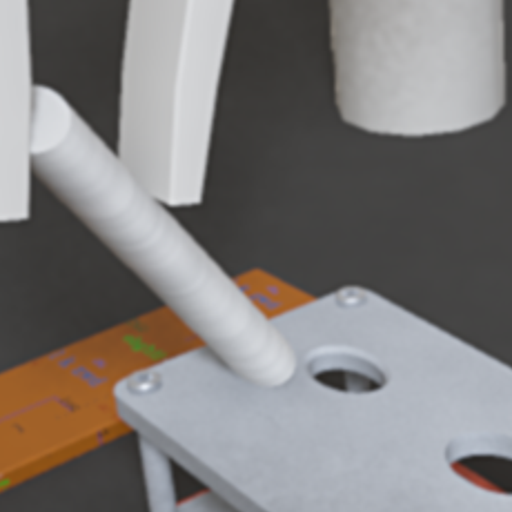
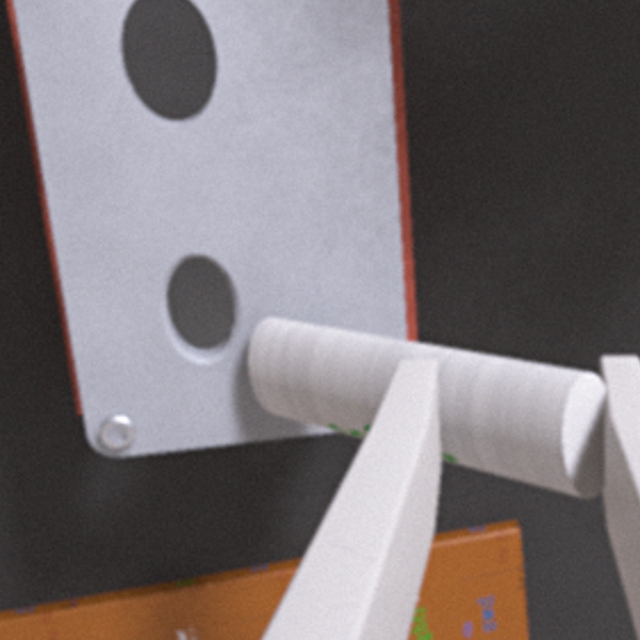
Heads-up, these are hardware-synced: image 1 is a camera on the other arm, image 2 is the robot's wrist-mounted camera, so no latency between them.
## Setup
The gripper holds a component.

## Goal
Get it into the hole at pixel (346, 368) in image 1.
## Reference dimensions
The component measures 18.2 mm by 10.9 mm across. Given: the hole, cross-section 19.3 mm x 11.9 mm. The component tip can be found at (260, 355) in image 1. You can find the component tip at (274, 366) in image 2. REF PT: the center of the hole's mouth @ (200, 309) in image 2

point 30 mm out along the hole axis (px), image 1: (334, 228)
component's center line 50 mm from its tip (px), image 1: (120, 211)
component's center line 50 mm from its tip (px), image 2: (462, 408)
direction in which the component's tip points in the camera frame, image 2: [-0.71, -0.12, 0.69]
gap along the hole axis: 3 mm
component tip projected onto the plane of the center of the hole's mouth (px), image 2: (273, 359)
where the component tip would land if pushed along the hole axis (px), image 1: (262, 370)

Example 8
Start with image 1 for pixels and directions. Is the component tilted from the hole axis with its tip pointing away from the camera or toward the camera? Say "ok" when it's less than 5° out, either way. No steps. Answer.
away

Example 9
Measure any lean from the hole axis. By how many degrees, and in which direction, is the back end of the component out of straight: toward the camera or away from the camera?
26°, toward the camera

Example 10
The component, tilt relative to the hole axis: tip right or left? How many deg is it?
right, 23°

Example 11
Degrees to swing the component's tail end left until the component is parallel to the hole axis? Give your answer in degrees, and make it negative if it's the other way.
-23

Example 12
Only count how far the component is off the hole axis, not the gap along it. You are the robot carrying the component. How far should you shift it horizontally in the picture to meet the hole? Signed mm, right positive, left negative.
+16 mm

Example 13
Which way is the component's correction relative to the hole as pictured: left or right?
Right
